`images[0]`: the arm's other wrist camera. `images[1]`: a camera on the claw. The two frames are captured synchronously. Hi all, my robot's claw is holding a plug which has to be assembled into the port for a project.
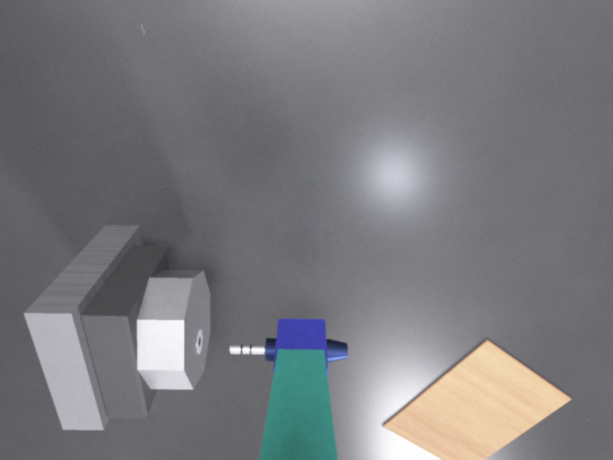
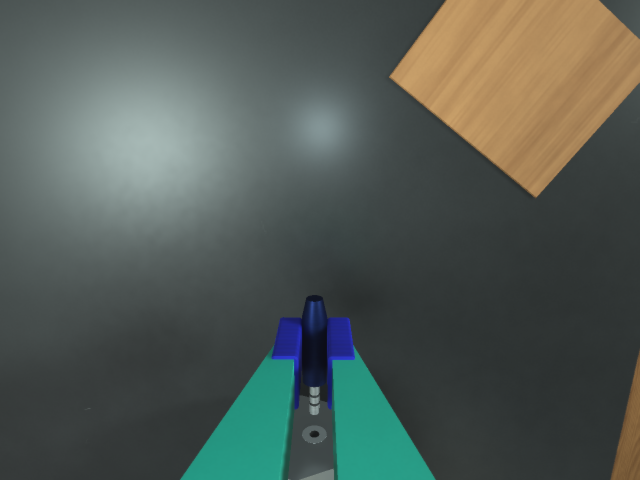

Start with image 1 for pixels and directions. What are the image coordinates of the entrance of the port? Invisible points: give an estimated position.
(199, 341)

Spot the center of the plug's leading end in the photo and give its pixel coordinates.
(230, 349)

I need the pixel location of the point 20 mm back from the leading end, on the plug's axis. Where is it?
(281, 349)

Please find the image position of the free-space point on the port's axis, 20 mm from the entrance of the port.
(250, 342)

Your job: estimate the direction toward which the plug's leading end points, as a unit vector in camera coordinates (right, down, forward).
[-1.00, -0.01, 0.00]

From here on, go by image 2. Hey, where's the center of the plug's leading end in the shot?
(314, 413)

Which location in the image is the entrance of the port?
(314, 434)

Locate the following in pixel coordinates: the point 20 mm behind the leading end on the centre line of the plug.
(314, 365)

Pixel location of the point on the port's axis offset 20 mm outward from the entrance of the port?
(314, 389)

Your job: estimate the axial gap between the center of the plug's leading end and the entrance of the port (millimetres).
12.7

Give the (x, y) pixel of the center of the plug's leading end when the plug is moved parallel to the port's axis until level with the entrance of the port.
(314, 441)

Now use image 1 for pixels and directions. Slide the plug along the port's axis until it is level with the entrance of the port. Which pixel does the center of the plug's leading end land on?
(197, 348)

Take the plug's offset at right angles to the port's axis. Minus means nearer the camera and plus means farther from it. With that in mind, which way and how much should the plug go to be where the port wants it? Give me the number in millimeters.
+2.9 mm

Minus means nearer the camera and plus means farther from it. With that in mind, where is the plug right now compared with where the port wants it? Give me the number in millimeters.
-2.9 mm

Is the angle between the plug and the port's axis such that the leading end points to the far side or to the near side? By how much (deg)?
0°

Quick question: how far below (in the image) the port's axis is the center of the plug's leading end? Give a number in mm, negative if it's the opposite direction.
2.7

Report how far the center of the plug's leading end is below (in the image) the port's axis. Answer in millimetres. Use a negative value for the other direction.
2.7
